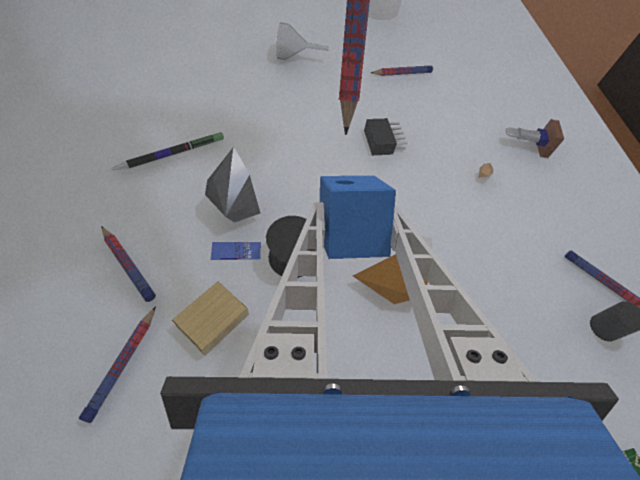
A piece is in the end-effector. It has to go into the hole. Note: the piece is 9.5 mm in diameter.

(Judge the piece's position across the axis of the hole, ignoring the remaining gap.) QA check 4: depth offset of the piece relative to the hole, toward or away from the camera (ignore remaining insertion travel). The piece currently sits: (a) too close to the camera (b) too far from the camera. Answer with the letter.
a
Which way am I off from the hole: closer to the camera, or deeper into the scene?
Closer to the camera.
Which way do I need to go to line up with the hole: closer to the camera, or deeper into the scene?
Deeper into the scene.
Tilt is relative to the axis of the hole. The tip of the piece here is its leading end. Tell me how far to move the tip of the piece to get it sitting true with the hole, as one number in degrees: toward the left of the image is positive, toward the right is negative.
-3°
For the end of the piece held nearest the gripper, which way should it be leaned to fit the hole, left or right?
left
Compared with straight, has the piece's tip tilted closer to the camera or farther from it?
Farther from the camera.
